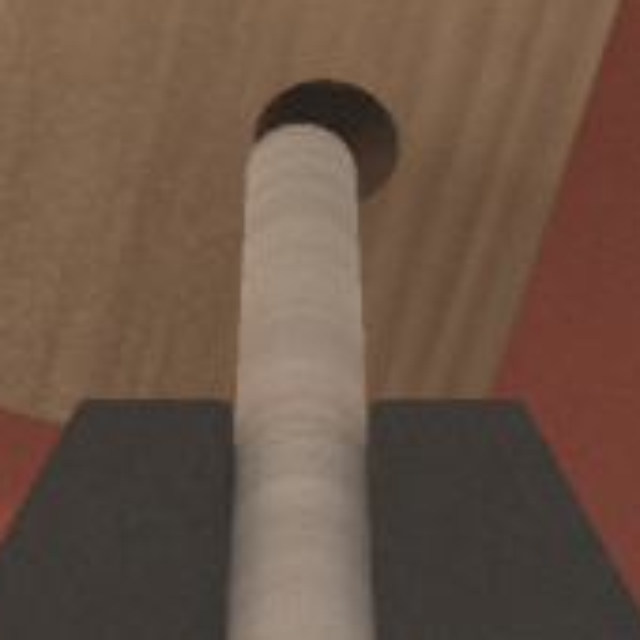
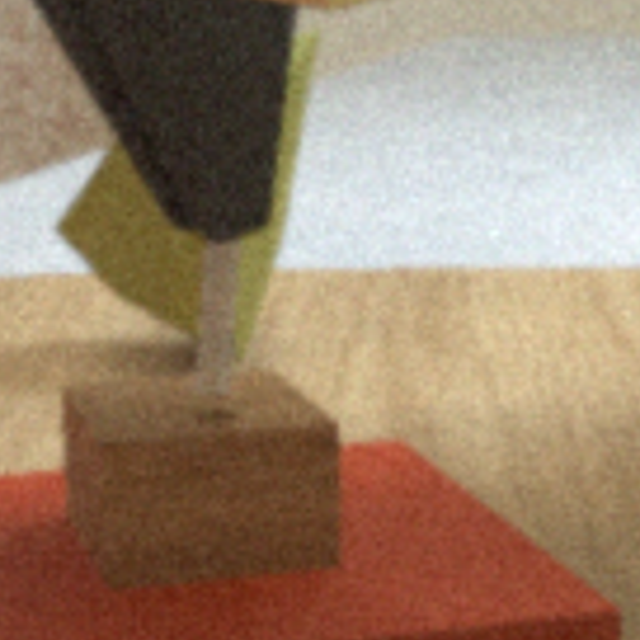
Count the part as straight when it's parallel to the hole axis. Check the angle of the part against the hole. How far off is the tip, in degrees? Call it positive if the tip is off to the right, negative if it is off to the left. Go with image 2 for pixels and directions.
-6.1°

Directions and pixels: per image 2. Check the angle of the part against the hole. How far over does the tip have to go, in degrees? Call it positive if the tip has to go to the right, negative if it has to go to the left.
+6.1°

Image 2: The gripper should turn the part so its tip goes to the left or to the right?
So the tip goes to the right.

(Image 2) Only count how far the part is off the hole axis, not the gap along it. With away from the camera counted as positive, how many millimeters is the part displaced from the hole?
1.0 mm

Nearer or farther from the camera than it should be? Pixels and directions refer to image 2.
farther

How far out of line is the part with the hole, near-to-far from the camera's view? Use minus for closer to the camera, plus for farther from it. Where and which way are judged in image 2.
+1.0 mm
